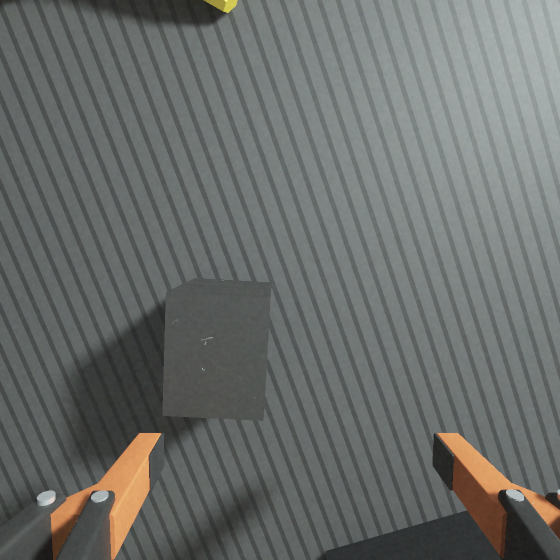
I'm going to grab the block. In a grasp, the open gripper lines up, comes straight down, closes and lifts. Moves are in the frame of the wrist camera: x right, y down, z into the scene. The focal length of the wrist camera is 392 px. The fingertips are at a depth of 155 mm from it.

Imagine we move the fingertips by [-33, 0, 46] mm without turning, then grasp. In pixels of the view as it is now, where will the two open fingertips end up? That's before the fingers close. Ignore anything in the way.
[126, 410] and [333, 410]

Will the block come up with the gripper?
No

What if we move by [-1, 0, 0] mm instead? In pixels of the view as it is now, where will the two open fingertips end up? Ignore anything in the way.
[162, 449] and [430, 449]

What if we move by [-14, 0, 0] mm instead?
[127, 449] and [396, 449]

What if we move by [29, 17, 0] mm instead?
[237, 492] and [505, 491]

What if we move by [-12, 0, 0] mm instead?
[134, 449] and [402, 449]

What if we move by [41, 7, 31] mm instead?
[269, 436] and [493, 436]

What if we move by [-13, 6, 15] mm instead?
[144, 446] and [389, 446]

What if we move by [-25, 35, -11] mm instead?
[87, 557] and [377, 556]
